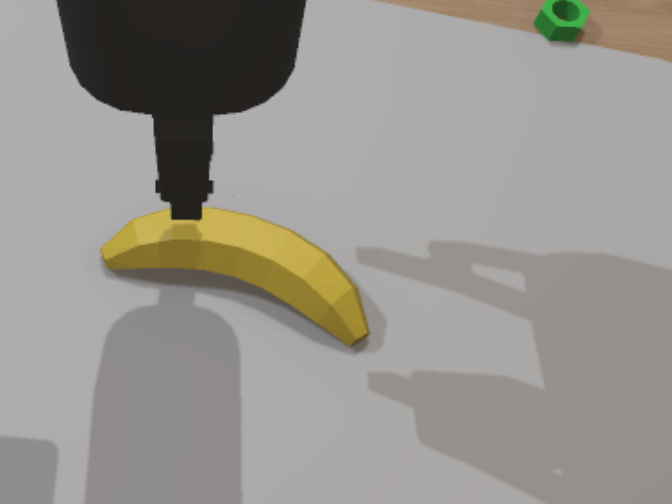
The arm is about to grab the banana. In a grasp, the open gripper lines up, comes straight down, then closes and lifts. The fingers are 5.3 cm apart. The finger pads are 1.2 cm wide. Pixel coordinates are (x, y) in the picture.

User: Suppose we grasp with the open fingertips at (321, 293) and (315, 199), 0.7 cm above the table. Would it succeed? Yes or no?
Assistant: No
